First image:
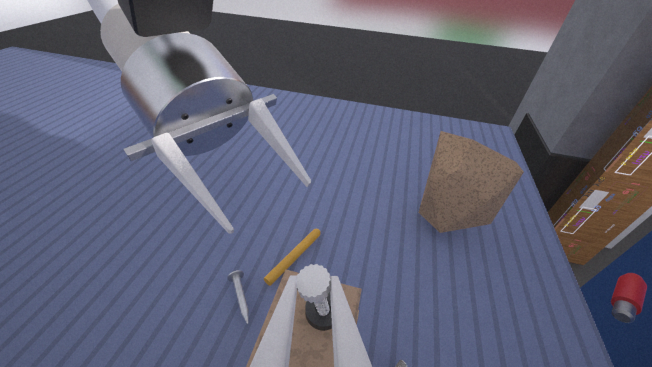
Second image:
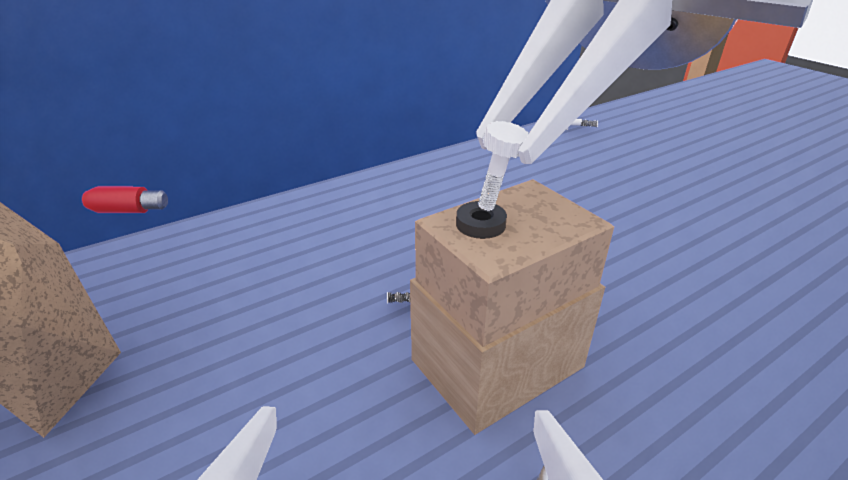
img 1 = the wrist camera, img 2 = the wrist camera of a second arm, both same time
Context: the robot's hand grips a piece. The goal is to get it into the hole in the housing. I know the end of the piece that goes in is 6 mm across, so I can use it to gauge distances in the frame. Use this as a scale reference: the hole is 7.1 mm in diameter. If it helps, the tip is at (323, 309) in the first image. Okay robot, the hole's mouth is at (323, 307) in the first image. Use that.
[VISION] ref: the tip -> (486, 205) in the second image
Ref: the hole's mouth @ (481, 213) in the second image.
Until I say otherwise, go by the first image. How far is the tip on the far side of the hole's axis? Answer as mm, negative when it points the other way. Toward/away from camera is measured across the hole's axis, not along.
-2.3
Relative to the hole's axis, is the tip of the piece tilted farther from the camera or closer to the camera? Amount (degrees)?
3° farther
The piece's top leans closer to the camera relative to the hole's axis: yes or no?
yes
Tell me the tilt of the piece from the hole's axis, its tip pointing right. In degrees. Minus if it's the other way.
10
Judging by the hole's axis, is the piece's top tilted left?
yes
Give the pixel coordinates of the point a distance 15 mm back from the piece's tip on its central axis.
(318, 295)
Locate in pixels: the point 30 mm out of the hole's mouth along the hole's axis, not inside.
(326, 274)
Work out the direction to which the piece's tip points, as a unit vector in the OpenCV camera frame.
[0.13, 0.71, 0.69]
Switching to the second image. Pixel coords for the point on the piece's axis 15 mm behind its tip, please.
(496, 170)
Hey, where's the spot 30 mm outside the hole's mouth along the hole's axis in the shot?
(487, 135)
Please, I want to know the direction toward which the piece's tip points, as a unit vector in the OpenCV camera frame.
[-0.17, 0.75, 0.64]
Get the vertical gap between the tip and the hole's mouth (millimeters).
2.4
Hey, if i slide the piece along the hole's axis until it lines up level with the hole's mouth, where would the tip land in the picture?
(485, 211)
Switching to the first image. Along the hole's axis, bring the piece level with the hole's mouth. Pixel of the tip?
(323, 311)
